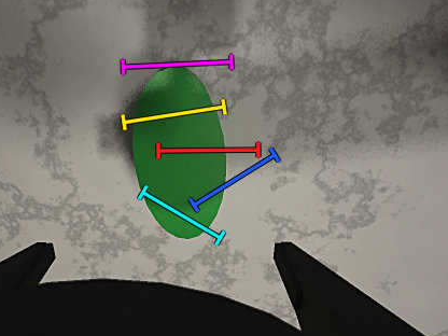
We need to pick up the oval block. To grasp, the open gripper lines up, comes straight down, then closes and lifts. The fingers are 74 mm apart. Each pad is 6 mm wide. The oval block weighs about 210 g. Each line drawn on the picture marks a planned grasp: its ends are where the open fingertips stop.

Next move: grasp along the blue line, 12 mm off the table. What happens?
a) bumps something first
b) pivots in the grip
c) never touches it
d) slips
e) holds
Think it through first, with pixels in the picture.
Open fingertips: (194, 205) and (274, 154)
Way in: a finger hits the oval block at (191, 222).
Answer: a
